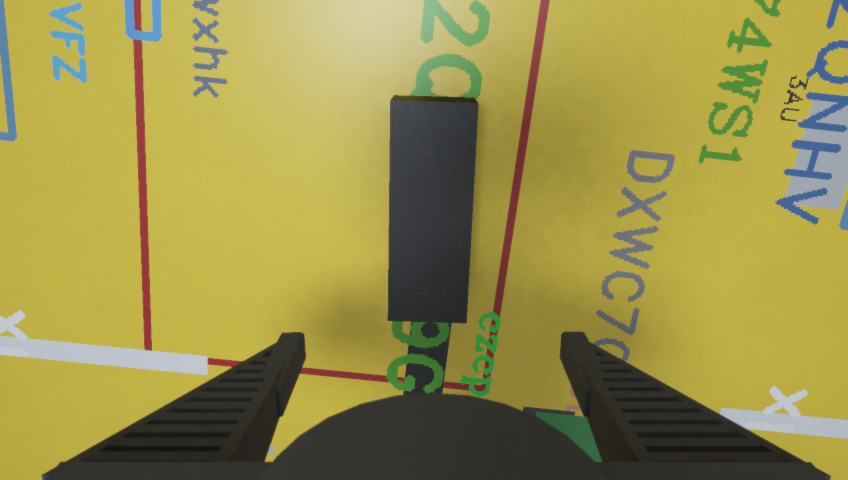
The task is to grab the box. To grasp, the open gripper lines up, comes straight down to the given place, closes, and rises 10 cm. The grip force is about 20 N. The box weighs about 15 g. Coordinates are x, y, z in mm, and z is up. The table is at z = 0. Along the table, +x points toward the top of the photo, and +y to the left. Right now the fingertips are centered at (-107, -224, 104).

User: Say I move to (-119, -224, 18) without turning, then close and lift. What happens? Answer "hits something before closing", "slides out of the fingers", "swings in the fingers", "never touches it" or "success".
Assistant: success

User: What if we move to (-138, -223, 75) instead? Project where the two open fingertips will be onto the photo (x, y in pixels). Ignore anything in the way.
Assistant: (326, 390) and (531, 390)

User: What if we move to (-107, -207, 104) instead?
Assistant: (240, 345) and (494, 344)
